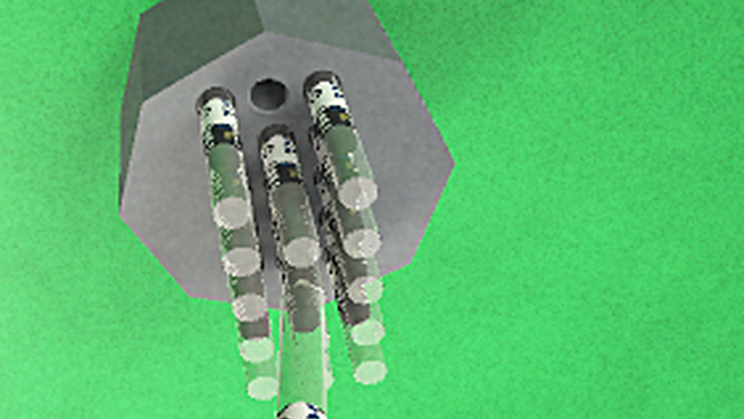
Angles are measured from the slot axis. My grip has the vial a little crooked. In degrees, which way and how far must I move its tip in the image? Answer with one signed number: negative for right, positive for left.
6.0°
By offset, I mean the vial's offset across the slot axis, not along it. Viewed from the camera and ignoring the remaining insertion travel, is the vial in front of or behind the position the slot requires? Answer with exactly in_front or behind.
behind
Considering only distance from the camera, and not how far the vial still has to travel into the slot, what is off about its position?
It is too far from the camera
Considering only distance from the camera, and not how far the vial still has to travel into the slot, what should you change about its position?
Move it closer to the camera
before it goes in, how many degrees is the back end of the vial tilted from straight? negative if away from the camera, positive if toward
+9.7°
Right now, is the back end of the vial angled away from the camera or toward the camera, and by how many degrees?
Toward the camera, 9.7 degrees
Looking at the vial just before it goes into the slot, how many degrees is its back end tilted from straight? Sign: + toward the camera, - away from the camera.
+9.7°
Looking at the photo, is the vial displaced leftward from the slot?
Yes
